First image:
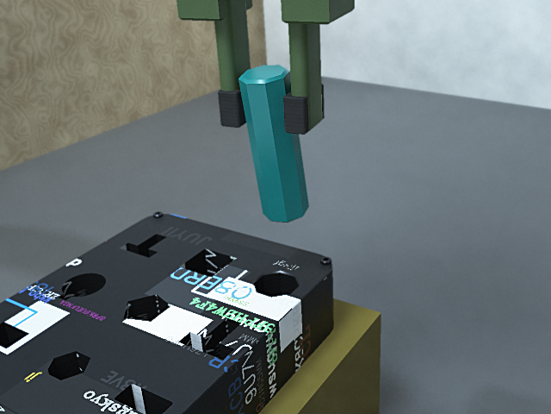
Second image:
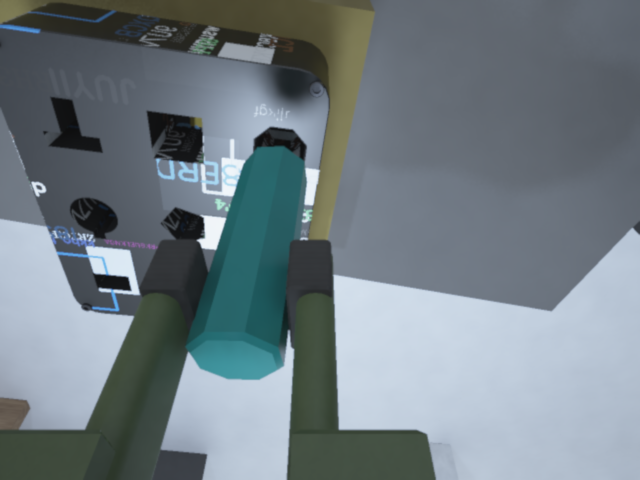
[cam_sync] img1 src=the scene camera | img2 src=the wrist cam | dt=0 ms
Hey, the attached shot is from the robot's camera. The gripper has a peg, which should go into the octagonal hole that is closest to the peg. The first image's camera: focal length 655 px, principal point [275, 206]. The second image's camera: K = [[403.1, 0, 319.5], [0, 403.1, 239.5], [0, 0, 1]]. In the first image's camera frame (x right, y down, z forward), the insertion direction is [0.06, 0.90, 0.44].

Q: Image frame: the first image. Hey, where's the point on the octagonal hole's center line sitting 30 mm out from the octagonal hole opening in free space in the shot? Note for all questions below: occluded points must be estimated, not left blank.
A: [272, 222]
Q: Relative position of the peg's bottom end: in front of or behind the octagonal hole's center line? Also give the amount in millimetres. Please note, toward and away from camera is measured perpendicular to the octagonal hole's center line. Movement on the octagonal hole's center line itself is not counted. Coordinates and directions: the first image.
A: 8.4 mm behind
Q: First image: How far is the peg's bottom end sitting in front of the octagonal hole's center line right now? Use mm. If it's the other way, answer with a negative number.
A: -8.4
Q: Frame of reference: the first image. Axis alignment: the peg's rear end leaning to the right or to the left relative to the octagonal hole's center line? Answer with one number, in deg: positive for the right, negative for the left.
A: -5
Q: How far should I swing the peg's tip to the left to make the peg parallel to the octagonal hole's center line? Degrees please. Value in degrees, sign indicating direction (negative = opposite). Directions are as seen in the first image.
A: 5
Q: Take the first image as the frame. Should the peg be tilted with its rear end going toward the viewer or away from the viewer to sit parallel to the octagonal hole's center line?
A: away
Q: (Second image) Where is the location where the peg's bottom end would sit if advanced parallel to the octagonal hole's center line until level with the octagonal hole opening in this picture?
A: [283, 126]
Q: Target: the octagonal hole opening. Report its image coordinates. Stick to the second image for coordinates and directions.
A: [279, 152]
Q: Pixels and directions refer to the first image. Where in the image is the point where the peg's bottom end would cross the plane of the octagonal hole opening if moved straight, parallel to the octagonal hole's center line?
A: [289, 272]
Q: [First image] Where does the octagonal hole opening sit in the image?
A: [276, 283]
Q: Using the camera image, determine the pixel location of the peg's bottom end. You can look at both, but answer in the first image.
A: [286, 212]
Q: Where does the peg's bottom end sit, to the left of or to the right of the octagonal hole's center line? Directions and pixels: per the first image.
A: right
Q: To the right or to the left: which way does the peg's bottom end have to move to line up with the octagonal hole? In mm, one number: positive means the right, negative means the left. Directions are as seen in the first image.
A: -6.2
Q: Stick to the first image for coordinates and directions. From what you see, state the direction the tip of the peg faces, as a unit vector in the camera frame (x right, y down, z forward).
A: [0.15, 0.86, 0.49]
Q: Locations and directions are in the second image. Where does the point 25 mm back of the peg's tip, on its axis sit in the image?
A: [263, 228]
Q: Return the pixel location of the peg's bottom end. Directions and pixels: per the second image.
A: [276, 170]
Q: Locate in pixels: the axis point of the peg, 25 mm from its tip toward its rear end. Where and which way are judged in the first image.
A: [277, 159]
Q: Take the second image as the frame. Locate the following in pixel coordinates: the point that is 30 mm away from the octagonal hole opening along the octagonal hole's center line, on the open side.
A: [272, 198]
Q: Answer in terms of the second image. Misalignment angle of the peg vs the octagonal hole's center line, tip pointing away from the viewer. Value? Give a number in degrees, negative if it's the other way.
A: -6
